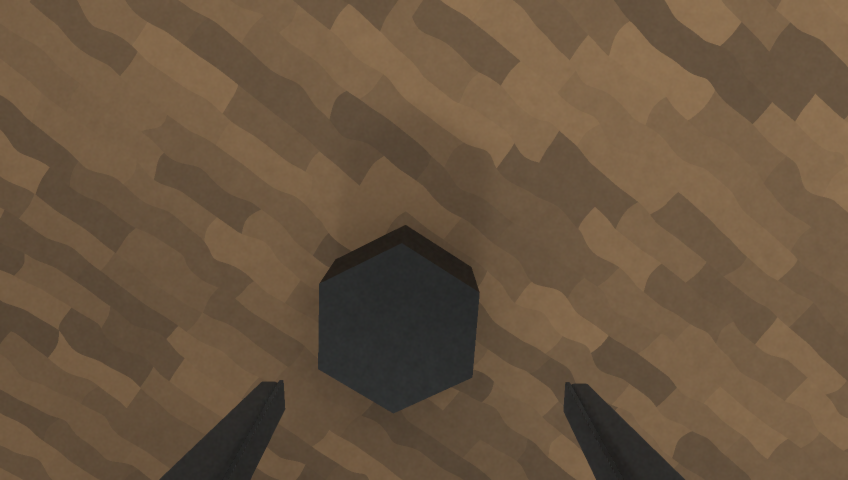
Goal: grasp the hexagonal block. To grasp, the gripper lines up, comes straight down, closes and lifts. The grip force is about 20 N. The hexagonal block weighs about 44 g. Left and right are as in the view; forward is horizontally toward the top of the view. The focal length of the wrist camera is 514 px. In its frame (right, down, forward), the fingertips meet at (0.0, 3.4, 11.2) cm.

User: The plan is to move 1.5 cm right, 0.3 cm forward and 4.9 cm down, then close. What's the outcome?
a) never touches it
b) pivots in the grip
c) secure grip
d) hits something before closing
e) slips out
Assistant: d
